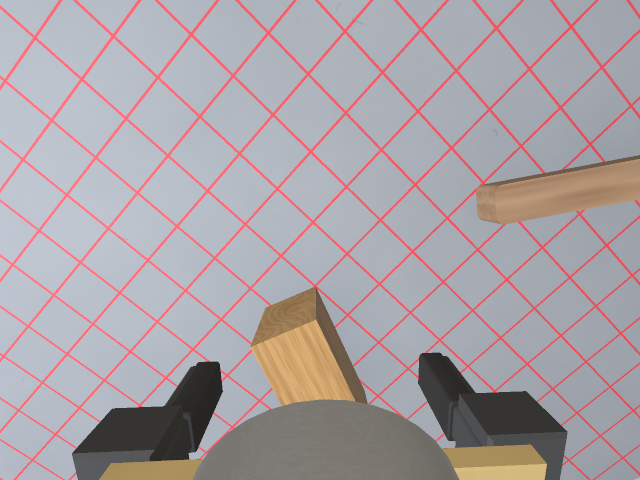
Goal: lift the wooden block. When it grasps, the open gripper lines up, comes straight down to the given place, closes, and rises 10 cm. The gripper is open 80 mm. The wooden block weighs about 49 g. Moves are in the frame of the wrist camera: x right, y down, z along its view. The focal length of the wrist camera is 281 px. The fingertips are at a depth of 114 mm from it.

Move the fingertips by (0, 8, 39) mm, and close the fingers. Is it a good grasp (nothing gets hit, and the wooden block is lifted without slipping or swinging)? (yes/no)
yes

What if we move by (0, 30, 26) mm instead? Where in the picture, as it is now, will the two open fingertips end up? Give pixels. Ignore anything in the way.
(239, 411) and (400, 405)

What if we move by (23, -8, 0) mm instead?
(278, 356) and (474, 348)

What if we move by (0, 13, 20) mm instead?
(235, 384) and (402, 377)
